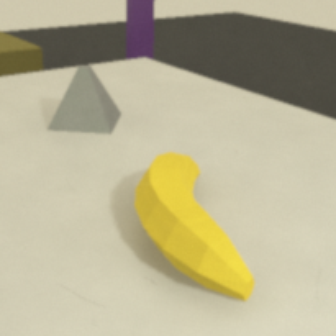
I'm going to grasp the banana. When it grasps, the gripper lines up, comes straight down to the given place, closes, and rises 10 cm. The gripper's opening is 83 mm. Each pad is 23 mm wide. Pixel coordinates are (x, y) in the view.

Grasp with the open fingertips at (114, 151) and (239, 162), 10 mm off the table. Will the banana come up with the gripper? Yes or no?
No
